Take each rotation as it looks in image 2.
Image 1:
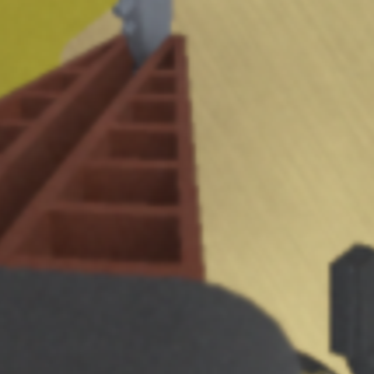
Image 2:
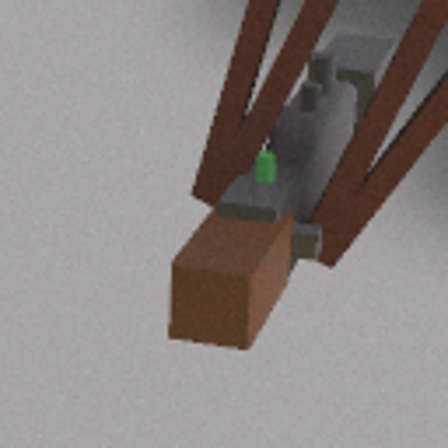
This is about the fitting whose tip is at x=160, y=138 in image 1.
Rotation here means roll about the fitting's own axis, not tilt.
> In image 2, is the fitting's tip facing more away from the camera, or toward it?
toward
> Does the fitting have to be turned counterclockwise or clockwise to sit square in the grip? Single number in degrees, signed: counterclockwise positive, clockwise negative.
-22.1
